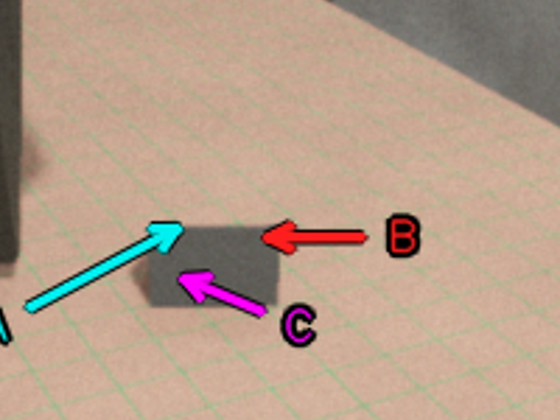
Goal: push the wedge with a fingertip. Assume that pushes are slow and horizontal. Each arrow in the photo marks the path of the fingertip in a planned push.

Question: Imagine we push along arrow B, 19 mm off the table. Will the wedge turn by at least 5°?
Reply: Yes
